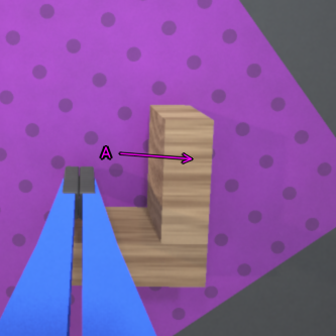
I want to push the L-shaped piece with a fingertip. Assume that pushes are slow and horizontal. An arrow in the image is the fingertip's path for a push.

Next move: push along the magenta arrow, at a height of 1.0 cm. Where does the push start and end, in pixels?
From [120, 153] to [191, 158]

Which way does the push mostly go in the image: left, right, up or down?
right

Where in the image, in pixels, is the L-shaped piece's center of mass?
[150, 209]

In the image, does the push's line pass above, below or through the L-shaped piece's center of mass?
Above it

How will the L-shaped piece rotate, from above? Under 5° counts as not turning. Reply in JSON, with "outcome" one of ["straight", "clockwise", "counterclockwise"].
{"outcome": "clockwise"}
